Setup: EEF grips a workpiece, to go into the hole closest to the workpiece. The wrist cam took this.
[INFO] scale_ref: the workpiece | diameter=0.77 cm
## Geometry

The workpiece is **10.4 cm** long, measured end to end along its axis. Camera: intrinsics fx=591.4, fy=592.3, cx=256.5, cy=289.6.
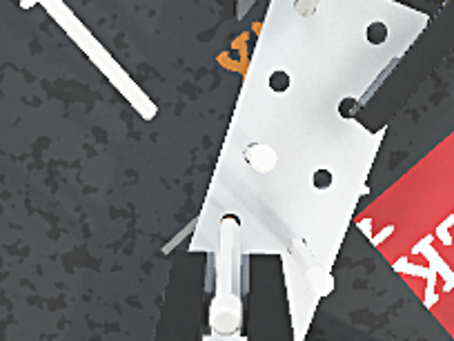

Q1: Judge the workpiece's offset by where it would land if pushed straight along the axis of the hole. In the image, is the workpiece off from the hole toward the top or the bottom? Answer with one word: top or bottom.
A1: top
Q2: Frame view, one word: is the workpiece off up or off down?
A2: up
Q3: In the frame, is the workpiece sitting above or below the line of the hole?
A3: Above
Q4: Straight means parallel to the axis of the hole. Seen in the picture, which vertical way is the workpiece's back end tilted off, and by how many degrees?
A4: Down, 7°
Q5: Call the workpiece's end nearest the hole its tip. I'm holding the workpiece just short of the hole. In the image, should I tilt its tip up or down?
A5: Down
